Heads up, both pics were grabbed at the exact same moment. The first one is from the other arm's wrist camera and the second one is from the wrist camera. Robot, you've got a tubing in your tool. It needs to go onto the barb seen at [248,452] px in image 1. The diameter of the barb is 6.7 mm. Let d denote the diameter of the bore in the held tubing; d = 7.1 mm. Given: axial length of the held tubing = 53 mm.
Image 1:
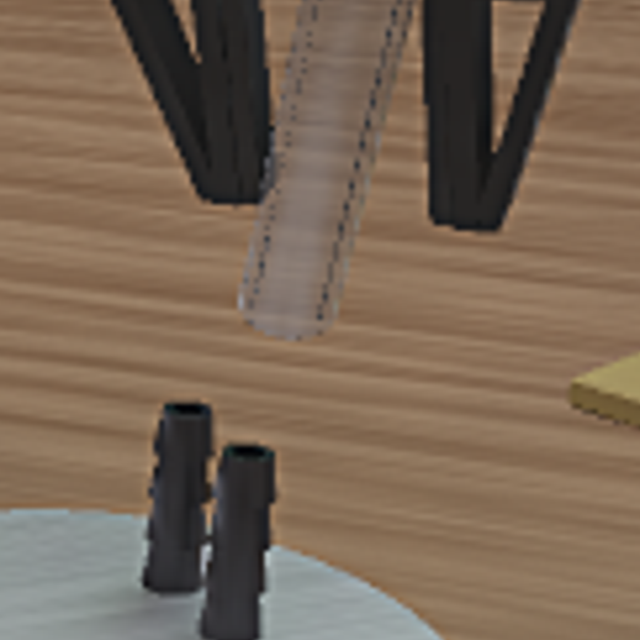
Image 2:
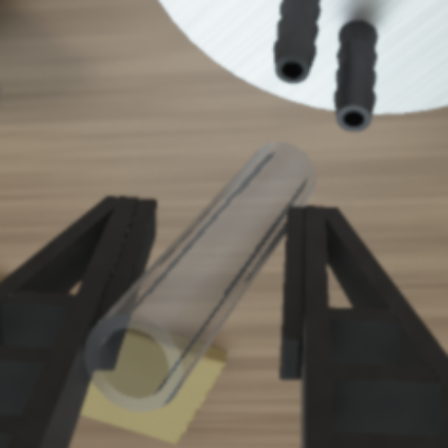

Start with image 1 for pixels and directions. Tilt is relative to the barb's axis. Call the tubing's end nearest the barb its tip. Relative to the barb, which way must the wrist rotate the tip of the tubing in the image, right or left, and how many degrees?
Right, 4.6 degrees
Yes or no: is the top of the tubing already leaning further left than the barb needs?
no
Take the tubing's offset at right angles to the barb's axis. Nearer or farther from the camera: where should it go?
nearer
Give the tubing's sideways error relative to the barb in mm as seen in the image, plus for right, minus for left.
+2.3 mm
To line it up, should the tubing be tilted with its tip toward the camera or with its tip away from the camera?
Tilt it 24.9° with its tip toward the camera.
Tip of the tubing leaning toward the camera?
No
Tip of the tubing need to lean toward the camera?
Yes
